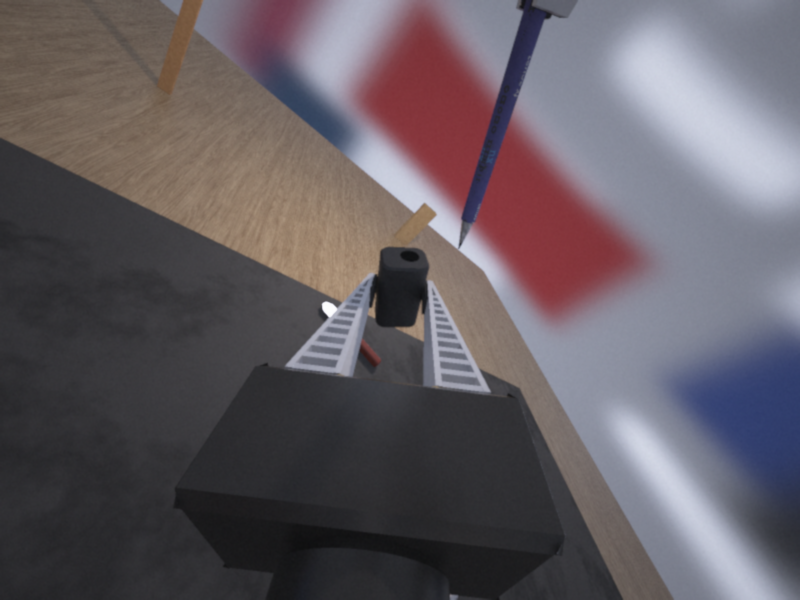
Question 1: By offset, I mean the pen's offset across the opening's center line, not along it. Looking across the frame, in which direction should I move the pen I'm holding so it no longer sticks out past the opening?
To the left.

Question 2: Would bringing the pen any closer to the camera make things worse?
No

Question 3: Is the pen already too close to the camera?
No
